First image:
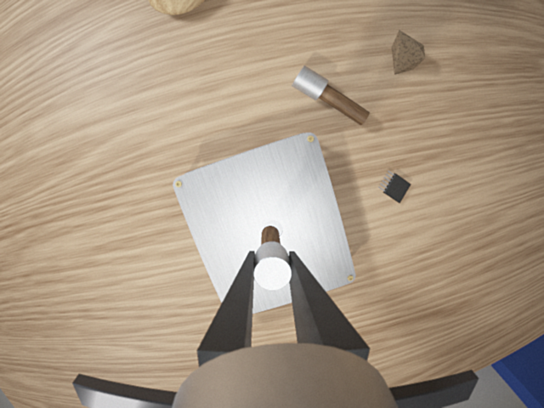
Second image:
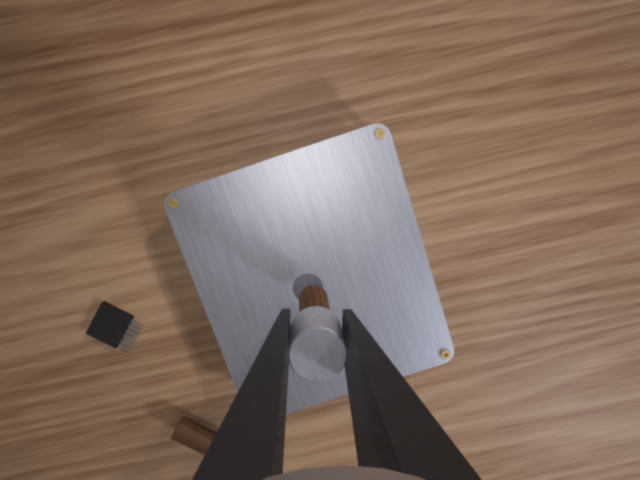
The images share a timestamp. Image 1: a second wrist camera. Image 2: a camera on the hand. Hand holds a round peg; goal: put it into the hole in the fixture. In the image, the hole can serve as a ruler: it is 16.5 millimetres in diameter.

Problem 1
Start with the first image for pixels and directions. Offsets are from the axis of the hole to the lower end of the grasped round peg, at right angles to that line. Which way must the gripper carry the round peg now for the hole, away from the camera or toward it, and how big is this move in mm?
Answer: Away from the camera, 1 mm.

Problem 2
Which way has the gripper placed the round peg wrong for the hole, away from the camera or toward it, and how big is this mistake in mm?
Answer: Toward the camera, 1 mm.
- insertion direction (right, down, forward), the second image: [-0.03, -0.19, 0.98]
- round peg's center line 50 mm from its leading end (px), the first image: (271, 260)

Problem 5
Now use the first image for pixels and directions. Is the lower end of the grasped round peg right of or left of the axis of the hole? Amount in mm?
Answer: left, 3 mm

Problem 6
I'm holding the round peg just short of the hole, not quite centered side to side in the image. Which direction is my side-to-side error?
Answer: Leftward.
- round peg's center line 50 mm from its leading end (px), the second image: (316, 335)
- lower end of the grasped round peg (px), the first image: (270, 234)
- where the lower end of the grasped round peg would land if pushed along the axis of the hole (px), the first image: (269, 228)
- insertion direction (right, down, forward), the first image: [-0.03, -0.22, 0.98]
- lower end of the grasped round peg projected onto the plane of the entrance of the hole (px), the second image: (312, 289)

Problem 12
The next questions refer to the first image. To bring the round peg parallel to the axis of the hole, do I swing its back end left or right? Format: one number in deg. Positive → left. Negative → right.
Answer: 0
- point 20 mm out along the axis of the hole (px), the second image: (308, 300)
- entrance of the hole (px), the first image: (273, 229)
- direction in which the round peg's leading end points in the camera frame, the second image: [-0.03, -0.17, 0.99]
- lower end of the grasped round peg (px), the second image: (313, 298)

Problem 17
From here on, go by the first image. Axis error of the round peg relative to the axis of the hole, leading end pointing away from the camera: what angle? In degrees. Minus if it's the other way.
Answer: -1
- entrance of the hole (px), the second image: (307, 288)
